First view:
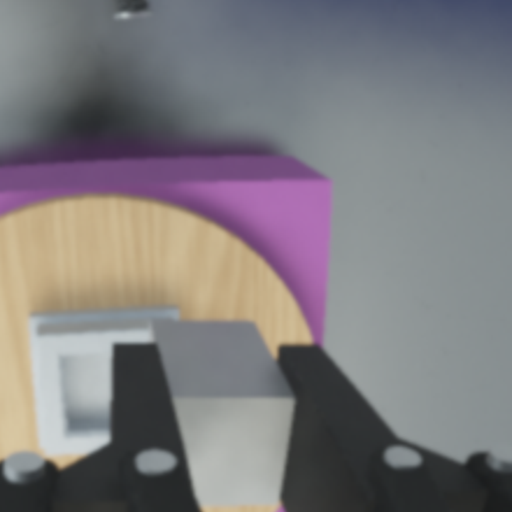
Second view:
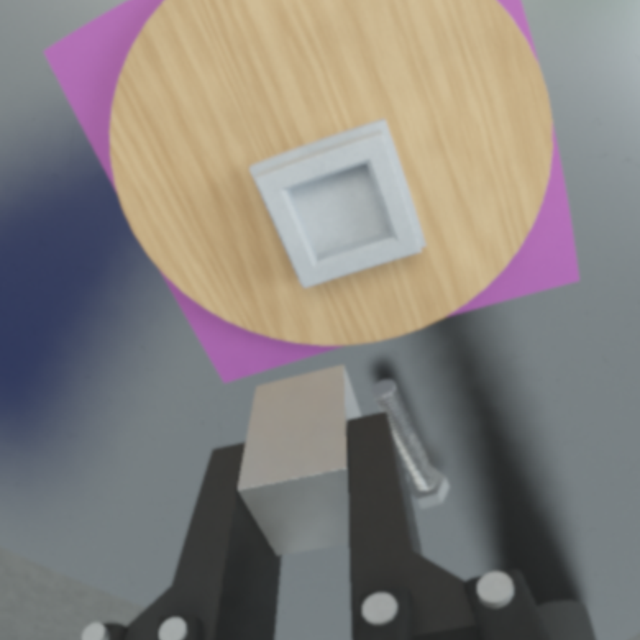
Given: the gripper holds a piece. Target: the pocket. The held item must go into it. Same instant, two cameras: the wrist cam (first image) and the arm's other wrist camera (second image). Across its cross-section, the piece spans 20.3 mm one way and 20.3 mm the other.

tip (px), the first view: (198,367)
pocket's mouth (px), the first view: (108,394)
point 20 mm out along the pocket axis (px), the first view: (112,432)
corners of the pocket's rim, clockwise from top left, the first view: (62,357), (150,352), (151,429), (67,434)
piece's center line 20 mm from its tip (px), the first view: (214,417)
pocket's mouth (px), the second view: (340,215)
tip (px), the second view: (313,410)
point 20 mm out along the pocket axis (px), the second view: (341,241)
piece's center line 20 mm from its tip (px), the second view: (310,471)
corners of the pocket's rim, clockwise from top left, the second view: (286,191), (367,164), (393,238), (316,263)
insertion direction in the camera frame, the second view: [0.02, -0.64, 0.77]
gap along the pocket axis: 45 mm
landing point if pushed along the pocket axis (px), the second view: (318,315)
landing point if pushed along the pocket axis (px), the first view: (170,292)
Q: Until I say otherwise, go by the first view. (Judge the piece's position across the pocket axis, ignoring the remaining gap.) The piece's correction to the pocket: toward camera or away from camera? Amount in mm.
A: Away from camera, 24 mm.
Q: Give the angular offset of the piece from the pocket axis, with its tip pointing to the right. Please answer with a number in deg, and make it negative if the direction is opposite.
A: +0.9
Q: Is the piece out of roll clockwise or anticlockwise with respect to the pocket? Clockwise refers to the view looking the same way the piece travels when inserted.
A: clockwise
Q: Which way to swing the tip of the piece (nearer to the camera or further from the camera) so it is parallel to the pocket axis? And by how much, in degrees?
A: 0.6° further
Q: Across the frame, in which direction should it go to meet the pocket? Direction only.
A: left
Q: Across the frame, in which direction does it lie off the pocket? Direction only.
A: right
